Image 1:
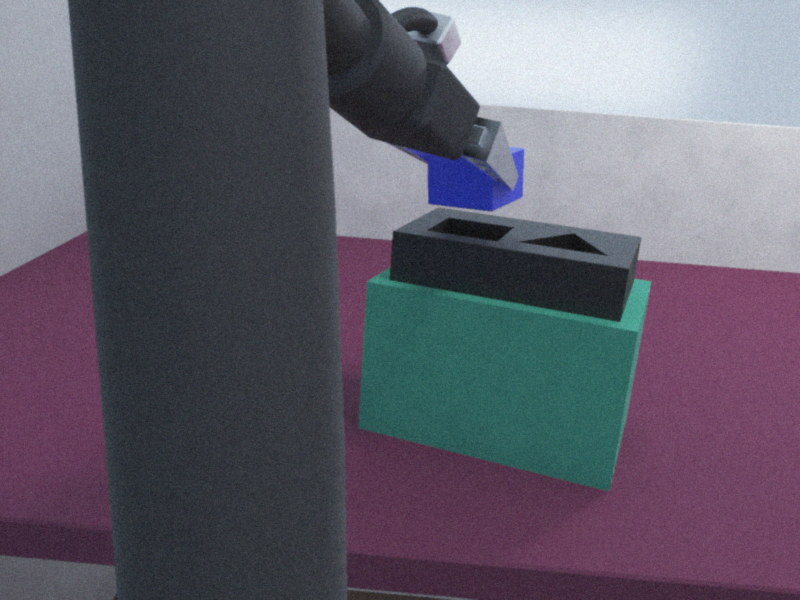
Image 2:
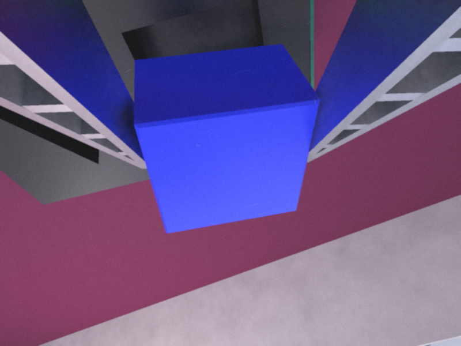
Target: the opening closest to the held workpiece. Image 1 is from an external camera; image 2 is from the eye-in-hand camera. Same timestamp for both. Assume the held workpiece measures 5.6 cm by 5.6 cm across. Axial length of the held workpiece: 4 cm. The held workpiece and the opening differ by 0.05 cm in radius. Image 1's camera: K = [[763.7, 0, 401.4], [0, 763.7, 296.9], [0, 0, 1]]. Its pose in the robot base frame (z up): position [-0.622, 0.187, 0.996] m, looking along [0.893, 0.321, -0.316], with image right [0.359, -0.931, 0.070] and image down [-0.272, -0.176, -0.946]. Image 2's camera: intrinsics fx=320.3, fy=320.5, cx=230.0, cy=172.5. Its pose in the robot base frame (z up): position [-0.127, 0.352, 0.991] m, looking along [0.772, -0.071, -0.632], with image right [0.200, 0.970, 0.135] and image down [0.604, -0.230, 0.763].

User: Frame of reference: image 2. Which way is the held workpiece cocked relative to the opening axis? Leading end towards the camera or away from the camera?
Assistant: Away
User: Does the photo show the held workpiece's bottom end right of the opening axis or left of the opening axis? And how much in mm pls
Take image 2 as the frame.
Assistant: Right, 0.9 mm
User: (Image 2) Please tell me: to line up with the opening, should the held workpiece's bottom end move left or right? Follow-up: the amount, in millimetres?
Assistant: Left, 0.9 mm
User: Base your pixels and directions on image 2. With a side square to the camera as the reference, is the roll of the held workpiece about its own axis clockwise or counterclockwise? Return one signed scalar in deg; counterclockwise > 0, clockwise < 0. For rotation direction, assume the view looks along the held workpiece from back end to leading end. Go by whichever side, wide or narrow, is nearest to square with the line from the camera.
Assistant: -9.7
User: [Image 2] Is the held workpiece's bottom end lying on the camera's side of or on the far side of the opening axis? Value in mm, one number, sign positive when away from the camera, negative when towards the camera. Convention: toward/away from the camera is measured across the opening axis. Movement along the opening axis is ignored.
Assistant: 5.2
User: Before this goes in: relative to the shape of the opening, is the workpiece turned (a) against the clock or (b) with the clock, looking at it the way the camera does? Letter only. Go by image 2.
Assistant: b
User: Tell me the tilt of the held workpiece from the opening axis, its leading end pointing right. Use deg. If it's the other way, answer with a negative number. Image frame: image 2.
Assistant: -3.9
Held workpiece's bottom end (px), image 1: (475, 201)
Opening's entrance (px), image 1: (471, 228)
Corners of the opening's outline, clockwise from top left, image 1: (426, 230), (448, 217), (514, 227), (497, 241)
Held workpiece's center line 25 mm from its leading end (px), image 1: (476, 169)
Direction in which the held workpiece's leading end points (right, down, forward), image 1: [0.02, 0.94, 0.34]
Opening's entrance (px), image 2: (206, 74)
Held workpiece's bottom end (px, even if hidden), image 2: (214, 111)
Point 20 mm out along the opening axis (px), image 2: (210, 100)
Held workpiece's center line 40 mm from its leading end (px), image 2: (232, 177)
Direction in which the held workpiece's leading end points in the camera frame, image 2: [-0.20, -0.71, 0.68]
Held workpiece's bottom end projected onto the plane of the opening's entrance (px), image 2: (209, 83)
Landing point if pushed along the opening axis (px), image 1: (473, 227)
